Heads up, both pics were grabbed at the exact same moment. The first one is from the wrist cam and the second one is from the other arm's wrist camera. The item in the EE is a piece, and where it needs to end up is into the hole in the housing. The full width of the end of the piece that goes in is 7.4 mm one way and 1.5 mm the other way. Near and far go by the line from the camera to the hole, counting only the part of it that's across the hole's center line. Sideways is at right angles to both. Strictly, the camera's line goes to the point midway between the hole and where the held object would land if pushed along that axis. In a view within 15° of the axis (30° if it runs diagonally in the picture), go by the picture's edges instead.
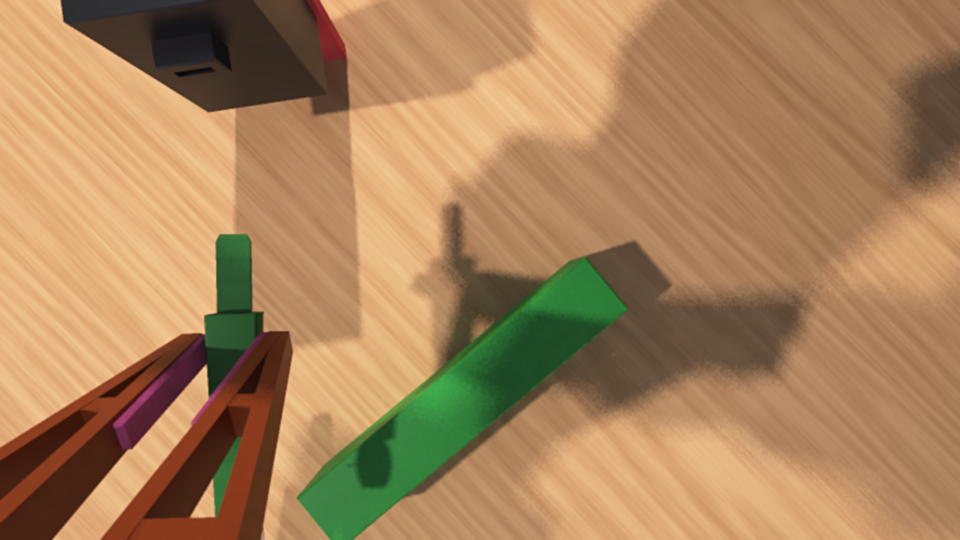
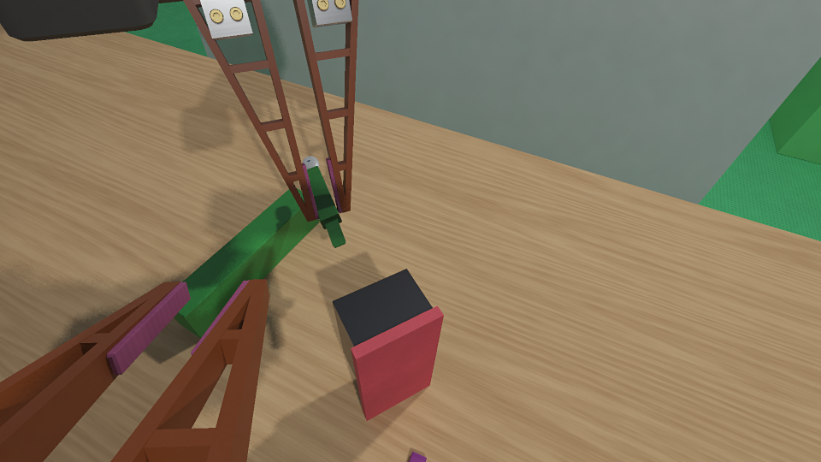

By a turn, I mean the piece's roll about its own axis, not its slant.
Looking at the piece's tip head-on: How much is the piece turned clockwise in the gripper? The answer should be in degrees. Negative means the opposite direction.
-12
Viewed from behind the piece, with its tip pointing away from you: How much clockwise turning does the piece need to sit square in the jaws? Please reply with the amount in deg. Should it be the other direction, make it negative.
-12
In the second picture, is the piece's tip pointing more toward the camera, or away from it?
Toward
